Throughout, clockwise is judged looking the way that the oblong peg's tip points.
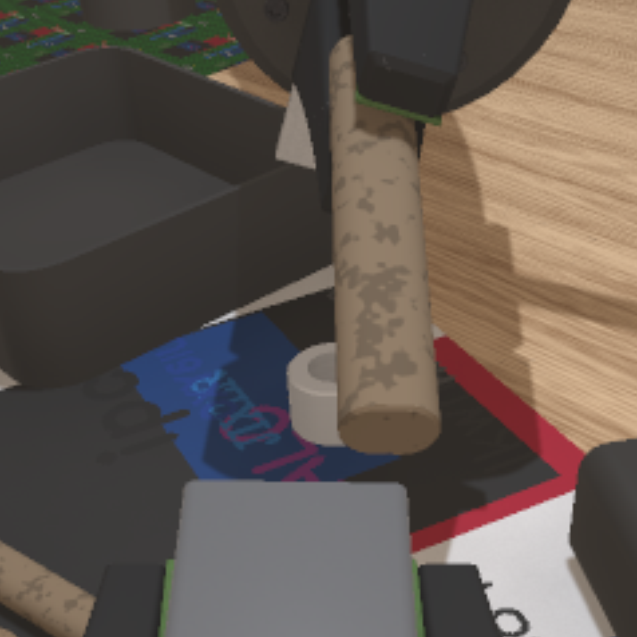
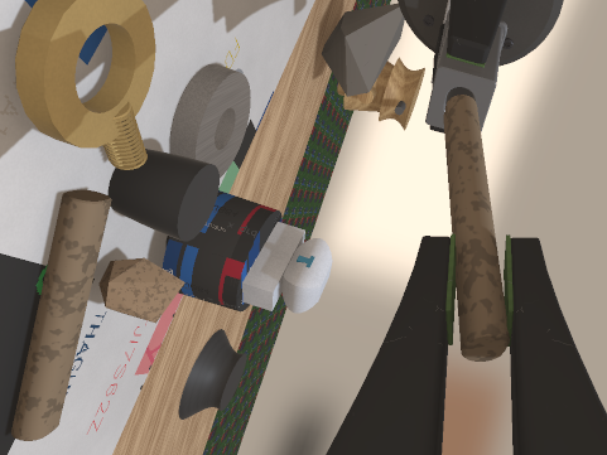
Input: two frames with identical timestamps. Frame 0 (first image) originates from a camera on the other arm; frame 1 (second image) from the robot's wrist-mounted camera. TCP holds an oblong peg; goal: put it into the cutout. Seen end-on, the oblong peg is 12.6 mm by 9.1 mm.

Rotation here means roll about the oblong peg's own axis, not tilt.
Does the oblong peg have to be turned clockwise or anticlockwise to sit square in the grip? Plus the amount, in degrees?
12° anticlockwise
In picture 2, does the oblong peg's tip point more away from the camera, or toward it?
Away
